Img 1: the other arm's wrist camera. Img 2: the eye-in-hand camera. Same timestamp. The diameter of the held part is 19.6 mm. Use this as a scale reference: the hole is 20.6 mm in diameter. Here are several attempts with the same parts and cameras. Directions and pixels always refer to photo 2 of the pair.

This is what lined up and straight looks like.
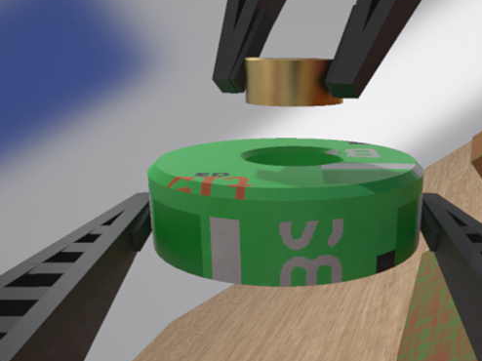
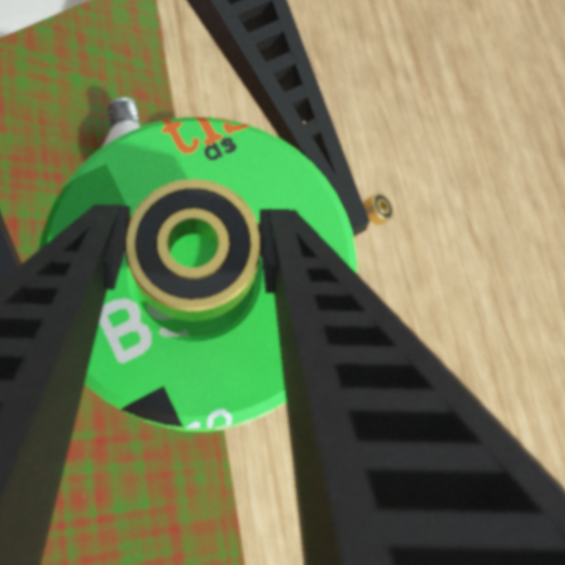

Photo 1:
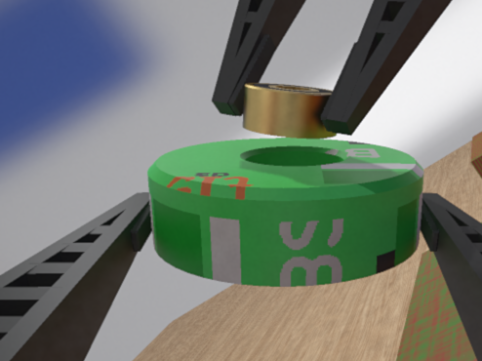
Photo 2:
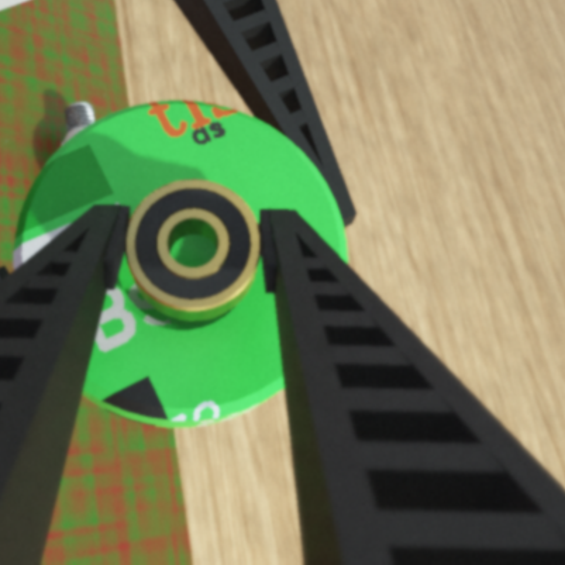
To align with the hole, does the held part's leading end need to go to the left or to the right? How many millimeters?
Left, 1.7 mm
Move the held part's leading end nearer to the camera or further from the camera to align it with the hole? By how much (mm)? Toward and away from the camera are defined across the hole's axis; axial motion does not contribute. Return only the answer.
Further, 0.6 mm
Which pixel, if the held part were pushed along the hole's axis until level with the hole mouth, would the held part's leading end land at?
(191, 266)
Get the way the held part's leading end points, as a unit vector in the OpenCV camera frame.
[-0.02, 0.30, 0.95]

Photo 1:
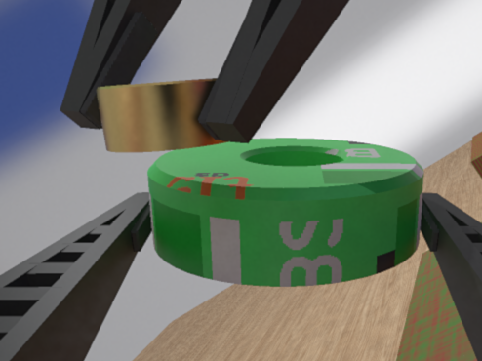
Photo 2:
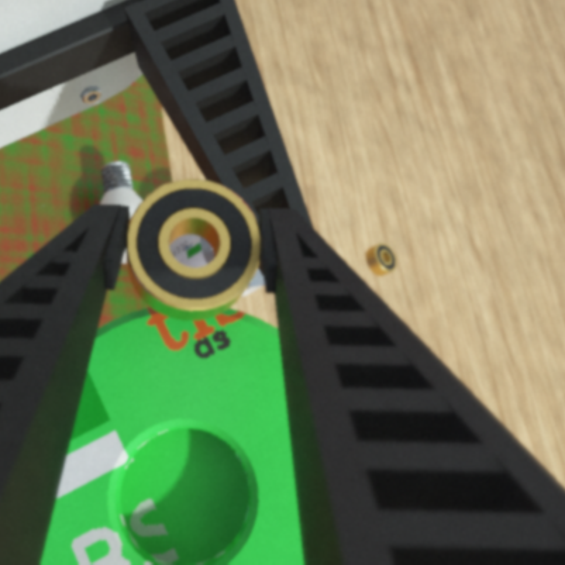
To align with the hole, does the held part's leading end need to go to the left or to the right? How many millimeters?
Left, 0.8 mm
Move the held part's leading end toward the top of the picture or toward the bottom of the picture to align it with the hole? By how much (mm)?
Down, 34.9 mm
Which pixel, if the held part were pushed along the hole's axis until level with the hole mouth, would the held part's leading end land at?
(191, 269)
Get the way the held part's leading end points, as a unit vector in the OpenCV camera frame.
[-0.11, 0.31, 0.95]

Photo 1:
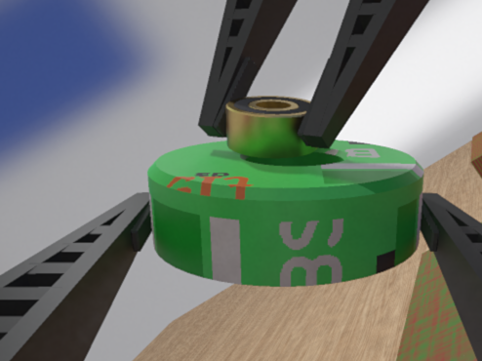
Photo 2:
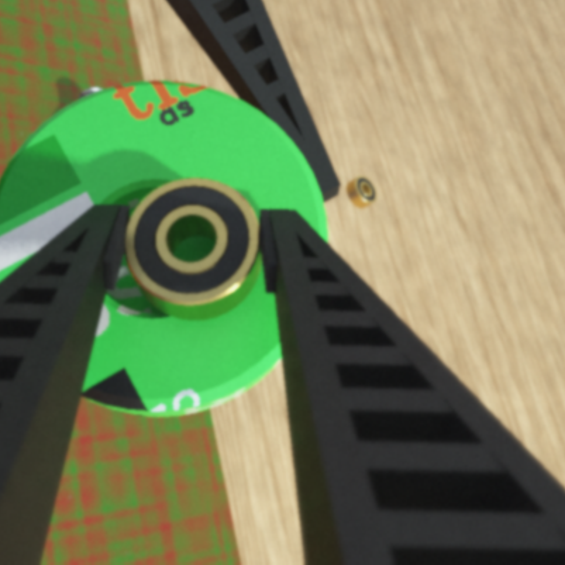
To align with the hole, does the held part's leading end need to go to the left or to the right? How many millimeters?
Left, 6.3 mm
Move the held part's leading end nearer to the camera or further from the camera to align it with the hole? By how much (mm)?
Further, 3.2 mm
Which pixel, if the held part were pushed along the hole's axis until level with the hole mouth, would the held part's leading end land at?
(197, 260)
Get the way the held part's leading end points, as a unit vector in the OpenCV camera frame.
[0.07, 0.39, 0.92]

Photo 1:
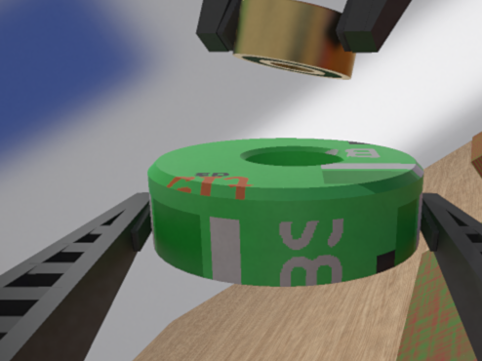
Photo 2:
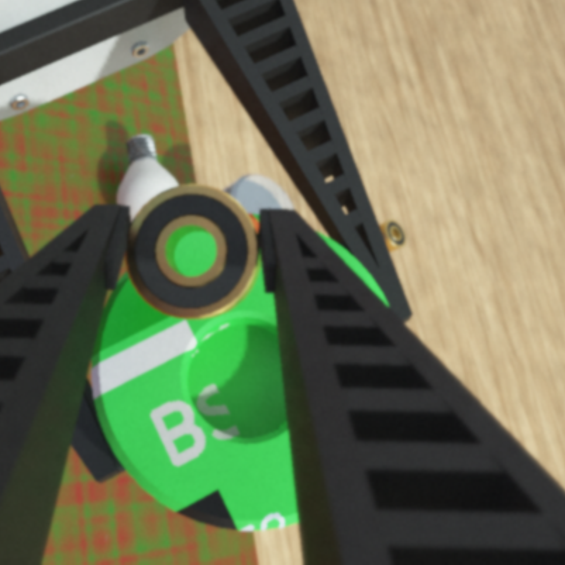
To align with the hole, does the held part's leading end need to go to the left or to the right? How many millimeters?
Right, 8.2 mm
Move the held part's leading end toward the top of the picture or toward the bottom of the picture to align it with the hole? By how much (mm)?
Down, 16.4 mm
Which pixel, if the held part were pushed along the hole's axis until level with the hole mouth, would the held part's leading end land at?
(199, 281)
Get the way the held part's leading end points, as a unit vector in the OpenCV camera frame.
[0.10, 0.13, 0.99]
